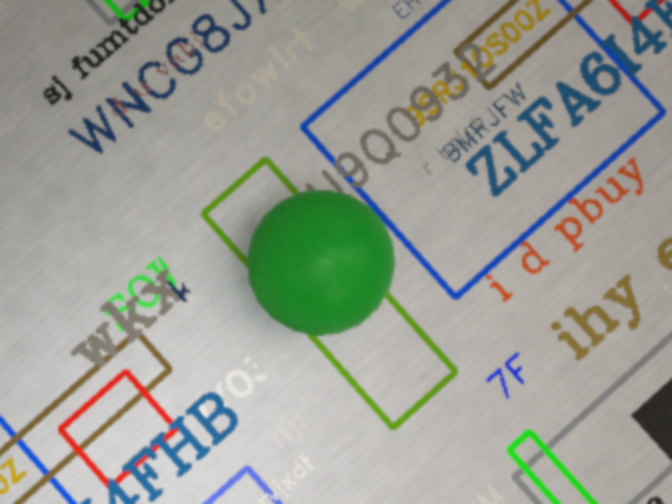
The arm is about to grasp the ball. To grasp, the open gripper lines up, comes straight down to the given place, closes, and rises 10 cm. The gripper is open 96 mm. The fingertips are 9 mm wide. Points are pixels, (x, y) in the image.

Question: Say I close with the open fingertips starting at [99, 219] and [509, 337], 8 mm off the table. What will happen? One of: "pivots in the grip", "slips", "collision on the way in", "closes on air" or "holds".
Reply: holds
